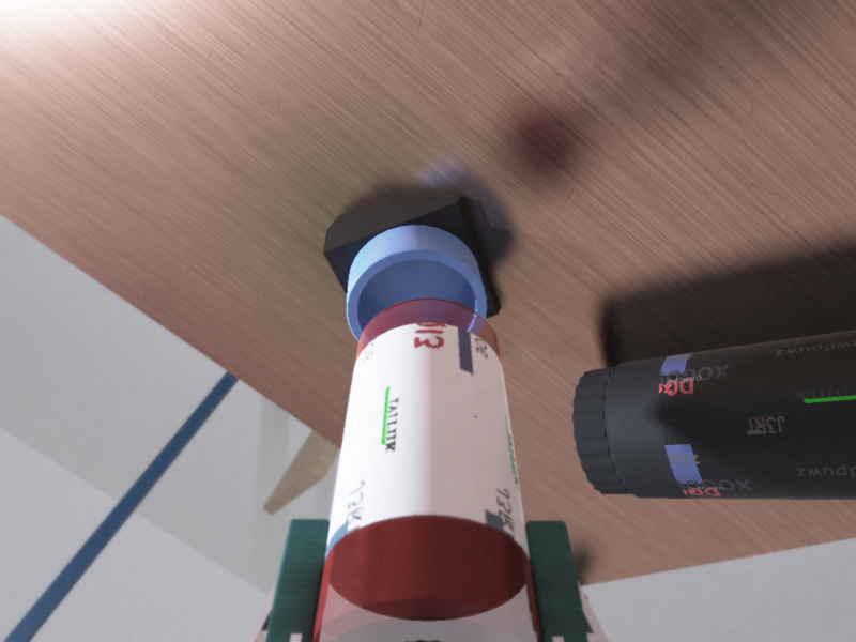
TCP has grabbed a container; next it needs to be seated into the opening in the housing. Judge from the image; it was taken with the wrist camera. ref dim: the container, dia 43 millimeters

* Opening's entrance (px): (417, 311)
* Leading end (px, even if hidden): (428, 350)
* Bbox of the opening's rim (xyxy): [357, 259, 476, 358]
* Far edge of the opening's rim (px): (422, 358)
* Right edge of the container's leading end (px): (492, 347)
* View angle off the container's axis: 41°
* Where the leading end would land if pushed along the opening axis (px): (421, 285)

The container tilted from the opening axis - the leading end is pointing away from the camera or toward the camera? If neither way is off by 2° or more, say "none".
Toward

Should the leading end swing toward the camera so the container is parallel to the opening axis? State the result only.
No

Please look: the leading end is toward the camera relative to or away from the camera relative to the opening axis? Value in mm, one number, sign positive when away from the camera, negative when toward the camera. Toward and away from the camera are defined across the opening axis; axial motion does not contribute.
-11.1

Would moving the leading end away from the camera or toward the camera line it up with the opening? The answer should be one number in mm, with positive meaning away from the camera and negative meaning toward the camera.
11.1

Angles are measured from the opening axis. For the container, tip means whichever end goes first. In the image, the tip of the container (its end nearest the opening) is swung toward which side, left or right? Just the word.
right

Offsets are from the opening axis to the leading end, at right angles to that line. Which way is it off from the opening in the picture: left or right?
Right
